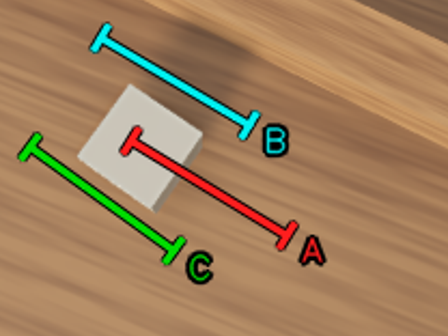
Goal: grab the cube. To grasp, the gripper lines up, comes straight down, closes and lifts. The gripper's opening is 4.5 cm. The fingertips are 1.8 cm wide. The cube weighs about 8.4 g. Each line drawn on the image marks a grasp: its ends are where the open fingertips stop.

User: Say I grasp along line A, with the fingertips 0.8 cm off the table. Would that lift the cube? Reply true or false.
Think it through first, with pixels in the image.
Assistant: Open fingertips: (131, 140) and (286, 235)
Way in: a finger hits the cube at (132, 91).
Answer: false
